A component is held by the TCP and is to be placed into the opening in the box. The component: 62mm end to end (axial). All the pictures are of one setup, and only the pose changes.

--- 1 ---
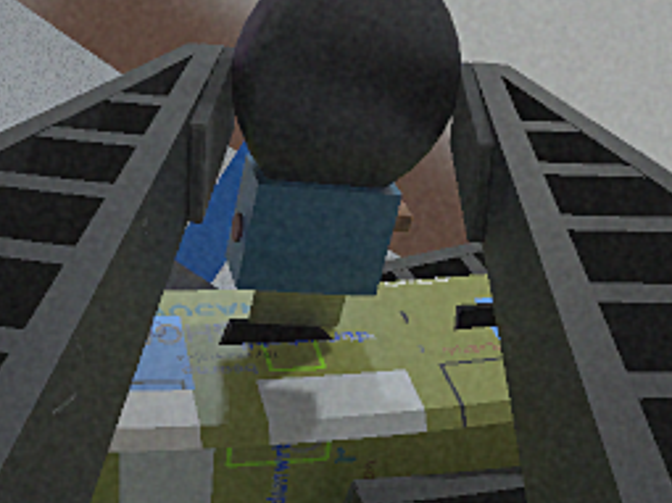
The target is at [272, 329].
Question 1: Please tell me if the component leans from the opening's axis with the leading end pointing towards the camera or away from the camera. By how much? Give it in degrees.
3 degrees towards
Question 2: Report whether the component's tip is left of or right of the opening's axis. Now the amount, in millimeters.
2 mm right
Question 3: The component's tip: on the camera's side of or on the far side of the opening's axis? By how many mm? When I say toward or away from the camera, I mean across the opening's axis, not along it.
2 mm to the far side
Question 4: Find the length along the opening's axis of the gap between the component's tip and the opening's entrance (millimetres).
1

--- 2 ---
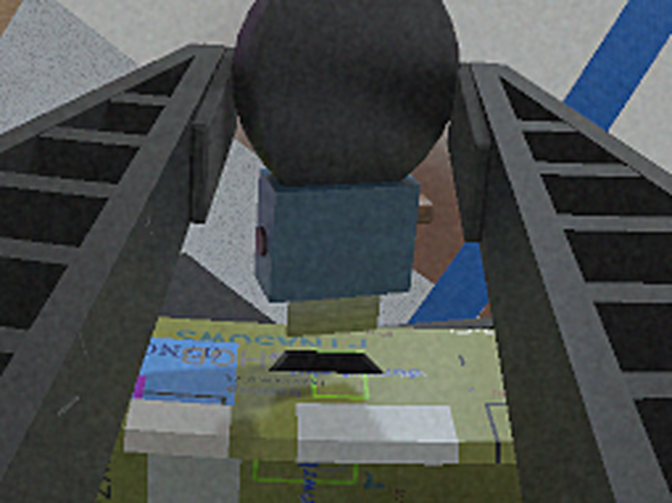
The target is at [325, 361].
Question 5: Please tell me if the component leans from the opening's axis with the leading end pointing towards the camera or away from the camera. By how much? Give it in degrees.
0 degrees
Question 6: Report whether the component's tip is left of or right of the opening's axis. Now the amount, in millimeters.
0 mm
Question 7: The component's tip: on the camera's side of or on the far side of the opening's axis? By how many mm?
0 mm
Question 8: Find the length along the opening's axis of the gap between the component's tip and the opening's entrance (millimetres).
6

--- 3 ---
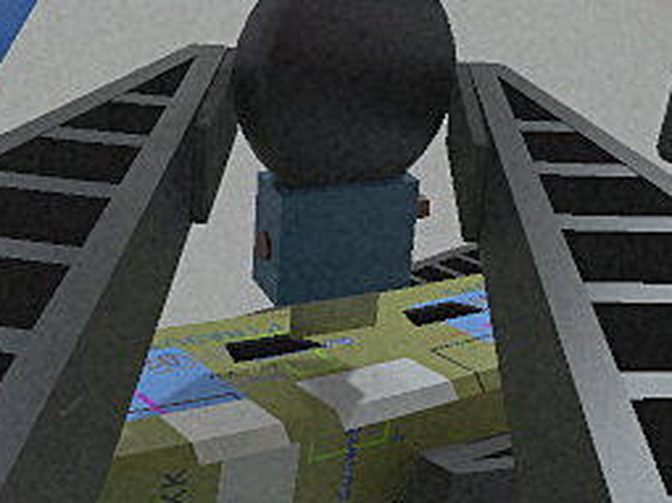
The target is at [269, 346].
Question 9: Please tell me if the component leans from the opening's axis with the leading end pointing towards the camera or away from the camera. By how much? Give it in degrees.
7 degrees away
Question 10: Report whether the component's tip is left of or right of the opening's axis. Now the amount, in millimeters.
7 mm right
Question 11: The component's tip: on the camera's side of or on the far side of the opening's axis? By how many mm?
0 mm
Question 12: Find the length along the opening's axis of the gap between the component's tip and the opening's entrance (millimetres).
4

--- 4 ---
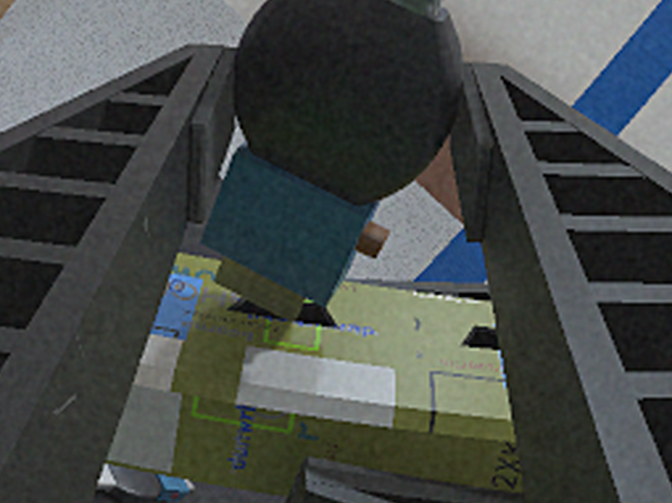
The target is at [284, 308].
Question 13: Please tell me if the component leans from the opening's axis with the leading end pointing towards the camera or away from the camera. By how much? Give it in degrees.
6 degrees away
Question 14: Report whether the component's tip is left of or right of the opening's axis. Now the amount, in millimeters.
4 mm left
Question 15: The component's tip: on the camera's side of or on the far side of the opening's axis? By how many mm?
0 mm
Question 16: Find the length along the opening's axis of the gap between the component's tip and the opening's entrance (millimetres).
1

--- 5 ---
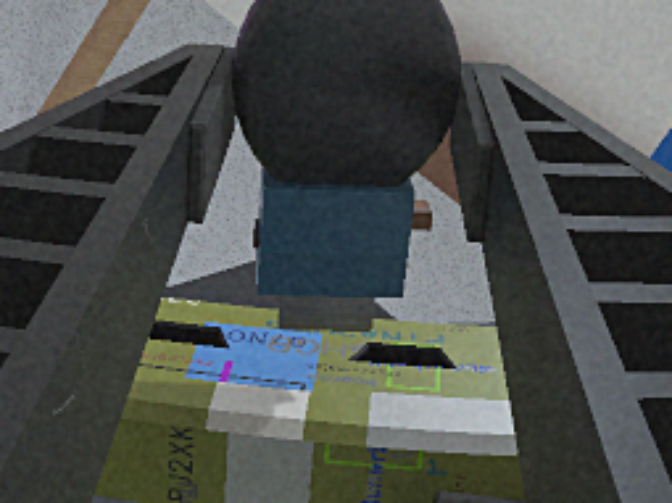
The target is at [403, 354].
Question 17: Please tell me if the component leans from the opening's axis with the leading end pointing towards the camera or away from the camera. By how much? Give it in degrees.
1 degree away
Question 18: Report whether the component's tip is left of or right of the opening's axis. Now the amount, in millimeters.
11 mm left
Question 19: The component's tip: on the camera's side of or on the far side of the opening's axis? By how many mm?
9 mm to the camera's side
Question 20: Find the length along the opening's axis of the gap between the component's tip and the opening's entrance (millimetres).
9
